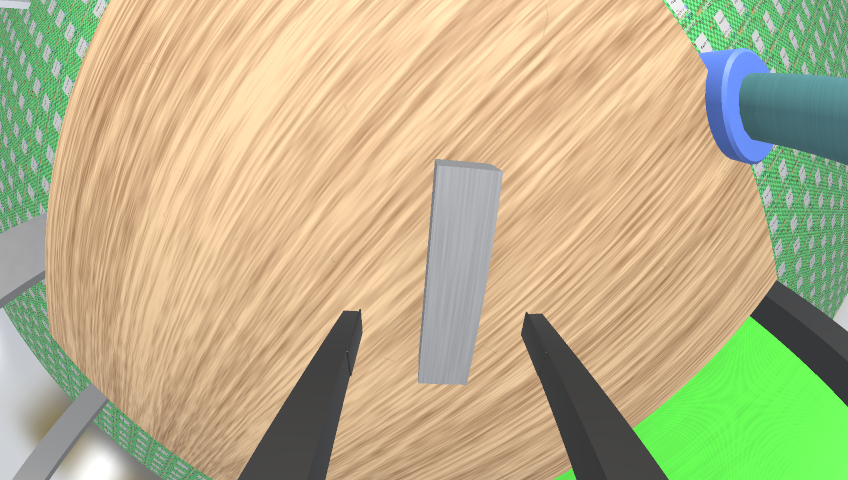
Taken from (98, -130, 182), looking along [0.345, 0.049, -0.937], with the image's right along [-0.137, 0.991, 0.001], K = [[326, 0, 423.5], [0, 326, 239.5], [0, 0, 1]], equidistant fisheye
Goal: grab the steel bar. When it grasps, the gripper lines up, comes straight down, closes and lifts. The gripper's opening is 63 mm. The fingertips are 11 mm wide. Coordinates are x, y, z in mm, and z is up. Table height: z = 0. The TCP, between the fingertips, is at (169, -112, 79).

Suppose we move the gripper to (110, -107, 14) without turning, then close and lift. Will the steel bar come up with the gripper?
No.

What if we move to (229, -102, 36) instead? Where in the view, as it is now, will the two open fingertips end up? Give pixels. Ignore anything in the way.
(386, 363) and (491, 364)

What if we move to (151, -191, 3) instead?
(262, 203) and (360, 204)
